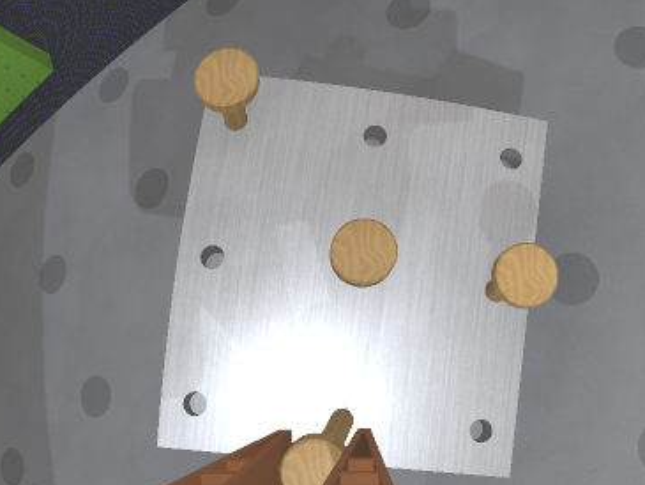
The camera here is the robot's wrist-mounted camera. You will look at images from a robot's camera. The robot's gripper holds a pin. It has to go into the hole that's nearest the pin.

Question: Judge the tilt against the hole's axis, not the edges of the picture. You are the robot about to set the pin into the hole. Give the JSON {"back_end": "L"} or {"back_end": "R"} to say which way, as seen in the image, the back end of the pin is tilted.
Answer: {"back_end": "L"}
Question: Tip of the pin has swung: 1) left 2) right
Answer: 2
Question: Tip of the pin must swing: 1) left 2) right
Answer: 1
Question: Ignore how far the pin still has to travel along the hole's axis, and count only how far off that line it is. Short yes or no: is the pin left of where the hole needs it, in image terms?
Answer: No
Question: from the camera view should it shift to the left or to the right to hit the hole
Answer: to the left
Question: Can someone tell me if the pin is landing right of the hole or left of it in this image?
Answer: It's landing right of it.
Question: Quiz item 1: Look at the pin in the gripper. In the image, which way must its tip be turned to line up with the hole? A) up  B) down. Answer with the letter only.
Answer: B
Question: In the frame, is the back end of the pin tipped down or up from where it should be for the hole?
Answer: down
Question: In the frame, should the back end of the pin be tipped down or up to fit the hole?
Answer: up
